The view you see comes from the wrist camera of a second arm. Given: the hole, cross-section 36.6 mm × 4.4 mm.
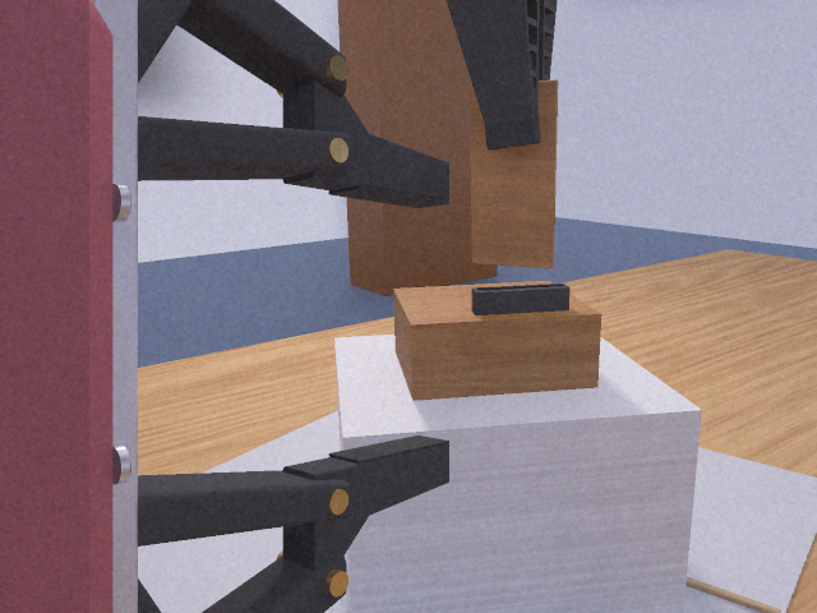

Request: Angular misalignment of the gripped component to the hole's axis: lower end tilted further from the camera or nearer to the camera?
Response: further
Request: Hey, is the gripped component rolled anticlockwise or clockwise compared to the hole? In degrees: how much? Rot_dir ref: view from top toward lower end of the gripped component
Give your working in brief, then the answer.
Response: Across its lower end, its midline runs from (473, 262) to (553, 268)
Matched to the hole, that would run from (471, 268) to (552, 262)
So it's rolled about 33° clockwise
Answer: clockwise, 33°
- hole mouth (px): (520, 287)
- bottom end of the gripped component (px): (512, 265)
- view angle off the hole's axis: 77°
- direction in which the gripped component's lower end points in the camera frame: [0.04, 0.95, 0.30]
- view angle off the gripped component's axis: 76°
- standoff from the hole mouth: 8.4 mm
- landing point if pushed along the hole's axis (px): (511, 285)
